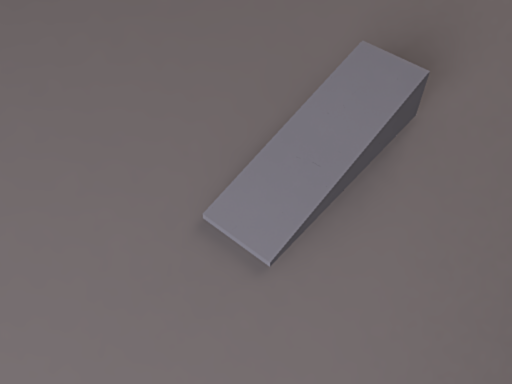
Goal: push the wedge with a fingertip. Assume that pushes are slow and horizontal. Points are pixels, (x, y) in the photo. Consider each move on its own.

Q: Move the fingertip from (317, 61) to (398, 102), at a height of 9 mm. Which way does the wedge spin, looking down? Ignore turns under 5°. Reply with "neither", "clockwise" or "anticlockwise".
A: clockwise

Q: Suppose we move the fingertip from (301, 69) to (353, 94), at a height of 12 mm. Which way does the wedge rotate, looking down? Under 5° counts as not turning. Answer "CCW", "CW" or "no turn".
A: CW

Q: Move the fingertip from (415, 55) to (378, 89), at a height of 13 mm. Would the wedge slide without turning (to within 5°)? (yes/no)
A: yes

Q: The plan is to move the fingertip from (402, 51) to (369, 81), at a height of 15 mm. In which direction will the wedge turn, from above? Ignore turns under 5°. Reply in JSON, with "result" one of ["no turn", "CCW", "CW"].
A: {"result": "no turn"}

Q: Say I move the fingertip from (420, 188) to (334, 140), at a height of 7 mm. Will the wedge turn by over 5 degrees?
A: Yes.

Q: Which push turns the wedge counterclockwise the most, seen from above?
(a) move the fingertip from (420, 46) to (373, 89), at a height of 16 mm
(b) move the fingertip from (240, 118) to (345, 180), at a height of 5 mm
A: (b)
